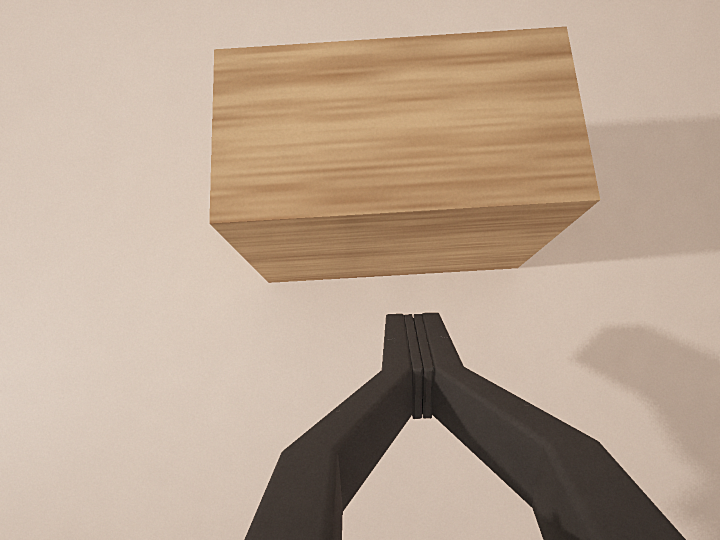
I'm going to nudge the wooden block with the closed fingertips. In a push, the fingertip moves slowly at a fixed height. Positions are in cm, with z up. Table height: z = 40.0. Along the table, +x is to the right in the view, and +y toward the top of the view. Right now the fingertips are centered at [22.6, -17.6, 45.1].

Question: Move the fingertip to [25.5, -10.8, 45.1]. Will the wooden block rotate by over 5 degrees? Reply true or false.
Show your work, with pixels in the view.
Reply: The push goes from [412, 336] to [505, 102].
In the view, it goes mostly up.
The center of mass is at [391, 177]. Projected to the push's height, it's at [393, 149].
The push's line passes right of the center of mass.
Pushing up, right of the center of mass, turns it counterclockwise.
Answer: true

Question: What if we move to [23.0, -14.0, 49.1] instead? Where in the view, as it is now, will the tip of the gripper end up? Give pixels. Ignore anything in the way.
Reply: [446, 128]

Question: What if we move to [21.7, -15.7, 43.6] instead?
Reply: [375, 279]

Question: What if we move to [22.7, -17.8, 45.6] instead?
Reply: [419, 343]
